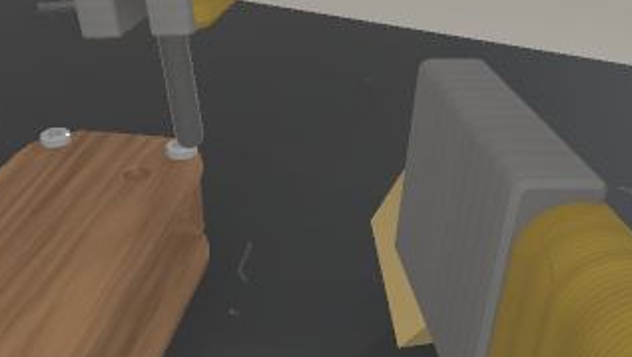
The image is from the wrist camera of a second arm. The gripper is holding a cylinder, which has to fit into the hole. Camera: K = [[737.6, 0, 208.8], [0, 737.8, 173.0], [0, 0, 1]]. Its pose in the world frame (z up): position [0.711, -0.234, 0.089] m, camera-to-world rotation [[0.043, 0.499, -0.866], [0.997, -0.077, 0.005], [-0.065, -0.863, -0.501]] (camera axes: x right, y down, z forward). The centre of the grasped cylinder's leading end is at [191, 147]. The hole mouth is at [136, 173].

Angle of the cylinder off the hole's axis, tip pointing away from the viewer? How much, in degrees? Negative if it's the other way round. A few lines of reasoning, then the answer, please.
If it were straight, the cylinder would be seen about 62° from end-on
It's seen about 65° from end-on
Its top leans 65 - 62 = 3° away from the viewer, so its tip points toward the viewer
Answer: -3

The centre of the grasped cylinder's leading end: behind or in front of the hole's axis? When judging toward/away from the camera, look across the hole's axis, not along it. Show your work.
Tip at [191, 147], hole at [136, 173]
Gap along the axis ≈ 7.3 mm
Pushed straight in, it lands at [194, 183]
Its miss has a component of 16.1 px toward the viewer
Scale that way ≈ 2.76 px/mm
Offset = 16.1 / 2.76 = 5.8 mm
Answer: in front

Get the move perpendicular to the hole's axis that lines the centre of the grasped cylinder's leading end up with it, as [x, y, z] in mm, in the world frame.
[-5.2, -10.6, 0.0]

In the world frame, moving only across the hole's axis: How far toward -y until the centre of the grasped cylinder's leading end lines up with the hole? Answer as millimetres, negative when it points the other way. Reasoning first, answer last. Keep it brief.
Move to the right ≈ -10.3 mm, along [-0.06, 1.00, 0.00]
Move away from the viewer ≈ 5.8 mm, along [-1.00, -0.06, 0.00]
y: -10.3 × 1.0 + 5.8 × -0.06 = -10.6 mm
Answer: 10.6

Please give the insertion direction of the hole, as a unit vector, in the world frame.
[0.00, 0.00, -1.00]

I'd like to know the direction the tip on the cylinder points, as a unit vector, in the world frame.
[0.05, 0.08, -1.00]

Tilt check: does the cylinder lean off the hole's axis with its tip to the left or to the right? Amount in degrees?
right, 4 degrees

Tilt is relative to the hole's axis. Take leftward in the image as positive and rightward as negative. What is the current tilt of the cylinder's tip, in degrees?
-4°

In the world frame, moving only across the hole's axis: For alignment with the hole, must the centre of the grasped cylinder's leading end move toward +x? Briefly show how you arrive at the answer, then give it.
Move to the right ≈ -10.3 mm, along [-0.06, 1.00, 0.00]
Move away from the viewer ≈ 5.8 mm, along [-1.00, -0.06, 0.00]
x: -10.3 × -0.06 + 5.8 × -1.0 = -5.2 mm
Answer: no

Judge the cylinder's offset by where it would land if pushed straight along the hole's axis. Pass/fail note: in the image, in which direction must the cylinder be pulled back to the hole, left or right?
Left

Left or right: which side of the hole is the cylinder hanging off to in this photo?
right
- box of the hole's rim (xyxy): [122, 166, 150, 180]
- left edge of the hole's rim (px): [122, 174]
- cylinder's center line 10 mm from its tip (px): [182, 93]
